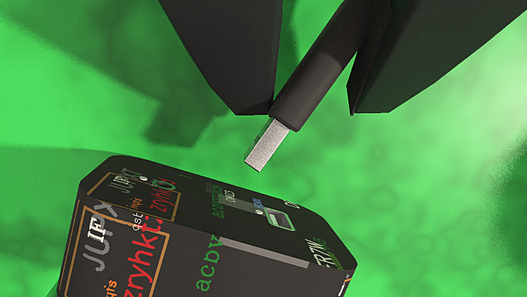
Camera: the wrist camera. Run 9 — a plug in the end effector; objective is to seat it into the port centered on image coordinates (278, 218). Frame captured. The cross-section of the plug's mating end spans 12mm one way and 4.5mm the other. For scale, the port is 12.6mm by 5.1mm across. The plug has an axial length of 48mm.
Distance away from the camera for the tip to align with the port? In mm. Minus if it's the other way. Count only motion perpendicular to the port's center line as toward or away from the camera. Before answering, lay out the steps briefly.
Tip at (250, 163), port at (278, 218)
Gap along the axis ≈ 11.8 mm
Pushed straight in, it lands at (235, 208)
Its miss has a component of 4.7 px toward the camera
Scale that way ≈ 1.07 px/mm
Offset = 4.7 / 1.07 = 4.4 mm
So: 4.4

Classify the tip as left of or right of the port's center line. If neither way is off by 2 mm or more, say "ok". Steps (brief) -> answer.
Tip at (250, 163), port at (278, 218)
Gap along the axis ≈ 11.8 mm
Pushed straight in, it lands at (235, 208)
Its miss has a component of 43.5 px left
Scale that way ≈ 3.98 px/mm
Offset = 43.5 / 3.98 = 10.9 mm
So: Left

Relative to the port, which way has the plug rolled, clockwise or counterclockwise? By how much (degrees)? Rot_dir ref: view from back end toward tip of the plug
Clockwise, 5°

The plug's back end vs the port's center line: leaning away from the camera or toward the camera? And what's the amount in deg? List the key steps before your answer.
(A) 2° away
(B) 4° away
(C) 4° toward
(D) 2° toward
If it were straight, the plug would be seen about 80° from end-on
It's seen about 84° from end-on
Its back end leans 84 - 80 = 4° away from the camera, so its tip points toward the camera
So: B

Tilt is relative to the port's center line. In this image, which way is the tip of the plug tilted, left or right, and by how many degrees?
Left, 17 degrees

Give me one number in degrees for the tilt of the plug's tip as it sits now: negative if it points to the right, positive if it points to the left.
+17°

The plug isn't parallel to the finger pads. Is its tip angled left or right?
Left

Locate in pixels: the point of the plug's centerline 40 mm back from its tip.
(357, 14)

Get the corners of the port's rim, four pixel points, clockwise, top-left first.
(266, 208), (284, 213), (292, 229), (272, 224)

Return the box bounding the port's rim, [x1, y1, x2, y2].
[266, 208, 292, 229]

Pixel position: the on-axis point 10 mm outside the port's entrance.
(291, 182)

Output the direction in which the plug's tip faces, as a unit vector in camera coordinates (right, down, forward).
[-0.56, 0.80, 0.24]
